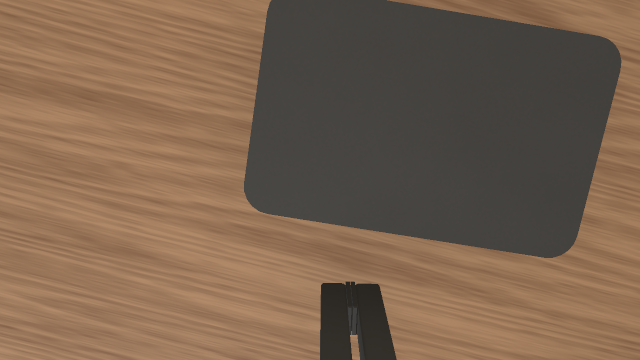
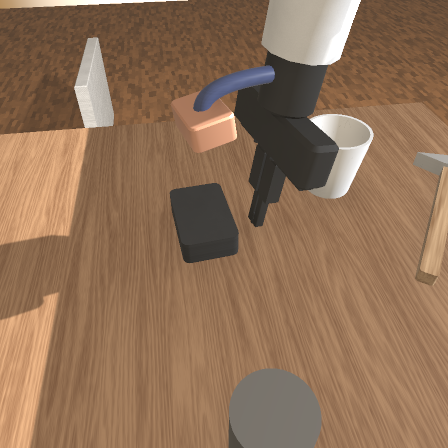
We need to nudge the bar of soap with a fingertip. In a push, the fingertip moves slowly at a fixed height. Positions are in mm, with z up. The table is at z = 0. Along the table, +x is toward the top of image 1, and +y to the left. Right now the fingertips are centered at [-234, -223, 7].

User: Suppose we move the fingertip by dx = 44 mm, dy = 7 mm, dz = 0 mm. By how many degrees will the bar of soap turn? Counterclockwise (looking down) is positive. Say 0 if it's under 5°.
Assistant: -18
